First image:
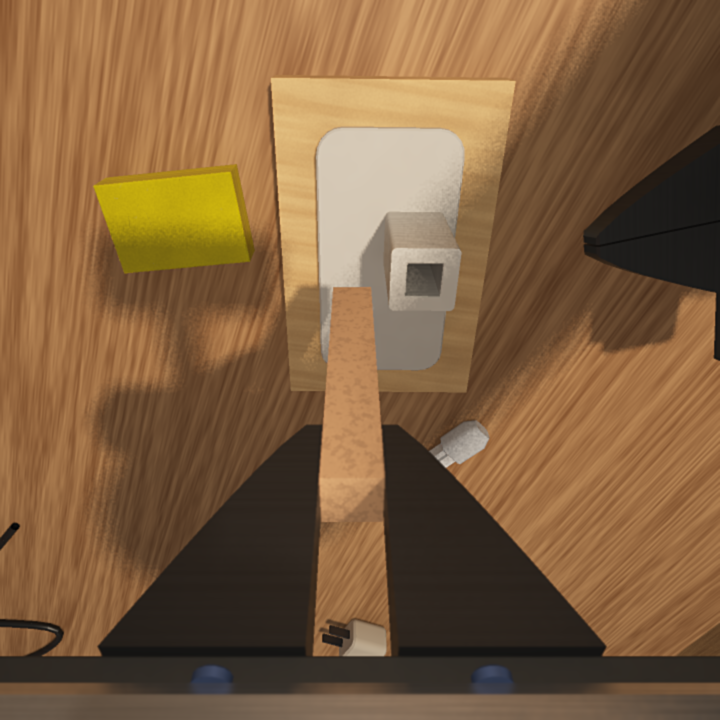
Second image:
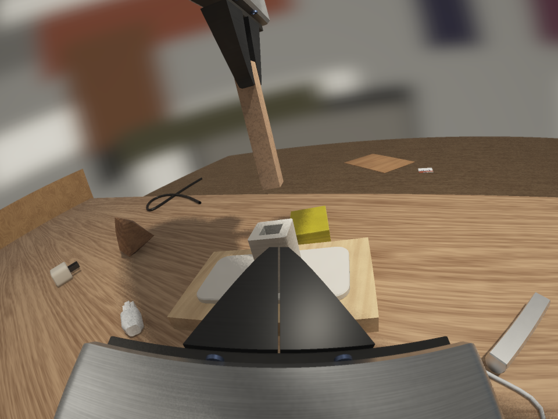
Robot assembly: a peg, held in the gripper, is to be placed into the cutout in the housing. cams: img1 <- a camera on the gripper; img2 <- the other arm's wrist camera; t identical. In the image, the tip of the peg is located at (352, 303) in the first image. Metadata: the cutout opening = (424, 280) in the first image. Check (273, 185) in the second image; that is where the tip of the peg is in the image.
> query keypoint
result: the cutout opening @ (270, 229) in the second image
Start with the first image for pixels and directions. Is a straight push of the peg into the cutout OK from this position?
Not yet. Move the peg 25.7 mm to the right and 4.8 mm away from the viewer. Then push it straight in.
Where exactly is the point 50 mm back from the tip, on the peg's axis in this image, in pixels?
(352, 395)
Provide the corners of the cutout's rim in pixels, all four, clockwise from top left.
(407, 263), (443, 264), (440, 296), (405, 296)
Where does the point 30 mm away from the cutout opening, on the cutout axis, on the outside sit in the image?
(435, 320)
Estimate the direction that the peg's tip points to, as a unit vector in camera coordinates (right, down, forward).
[0.00, -0.53, 0.85]
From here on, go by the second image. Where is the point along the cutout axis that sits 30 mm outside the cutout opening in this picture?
(258, 184)
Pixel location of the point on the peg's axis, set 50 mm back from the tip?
(255, 113)
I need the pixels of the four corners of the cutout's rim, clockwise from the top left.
(263, 225), (282, 223), (278, 233), (258, 235)
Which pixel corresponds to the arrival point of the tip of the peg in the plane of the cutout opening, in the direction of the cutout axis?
(279, 211)
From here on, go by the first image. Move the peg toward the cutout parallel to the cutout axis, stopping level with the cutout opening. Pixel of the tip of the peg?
(352, 279)
